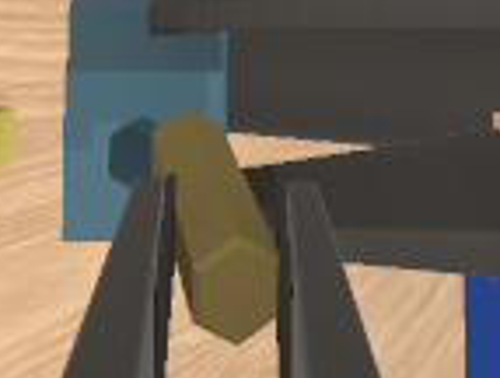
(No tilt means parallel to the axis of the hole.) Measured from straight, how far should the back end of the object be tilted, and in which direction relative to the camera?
7°, away from the camera
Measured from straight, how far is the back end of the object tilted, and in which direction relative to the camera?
7°, toward the camera
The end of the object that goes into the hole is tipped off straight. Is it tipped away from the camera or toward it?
away
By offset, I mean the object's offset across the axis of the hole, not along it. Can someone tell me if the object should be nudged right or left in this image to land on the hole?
It should be nudged left.
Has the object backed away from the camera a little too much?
No
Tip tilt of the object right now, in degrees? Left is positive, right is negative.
+9°
